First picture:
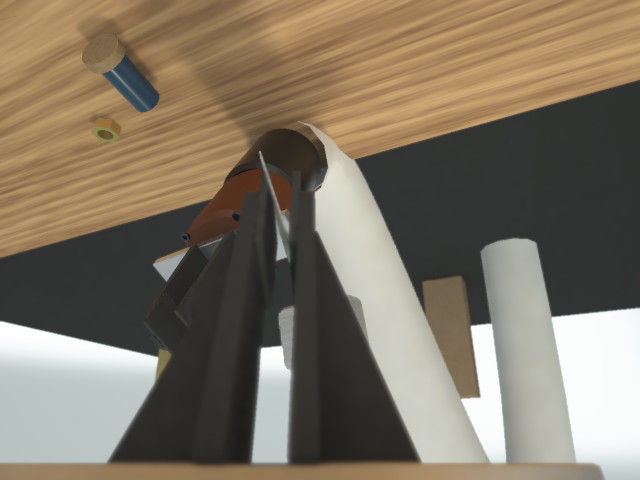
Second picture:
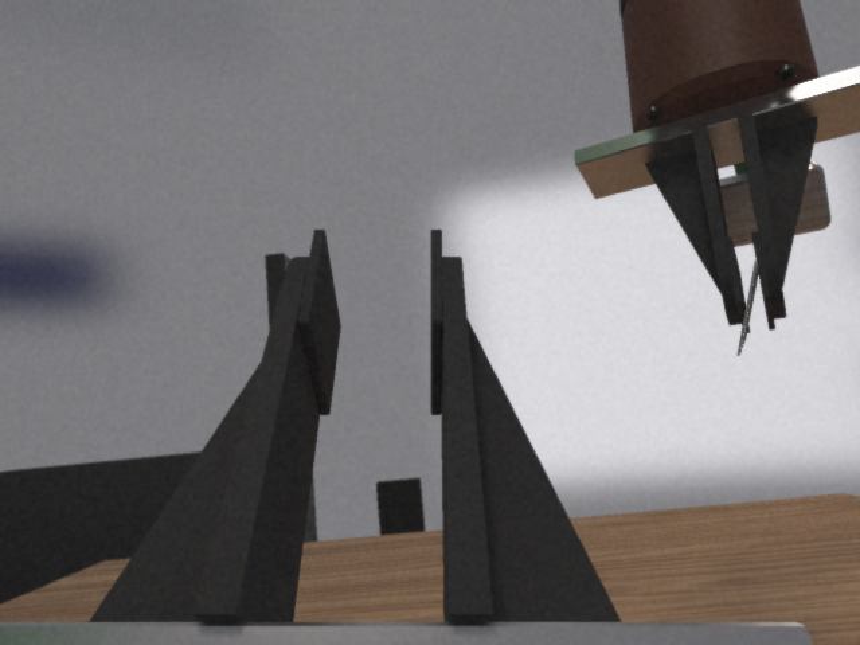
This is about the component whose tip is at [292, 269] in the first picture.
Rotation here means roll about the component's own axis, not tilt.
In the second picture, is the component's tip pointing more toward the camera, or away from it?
Toward

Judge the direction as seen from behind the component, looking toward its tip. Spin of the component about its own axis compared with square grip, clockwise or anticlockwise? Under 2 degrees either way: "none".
Anticlockwise

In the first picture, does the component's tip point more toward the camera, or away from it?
Away
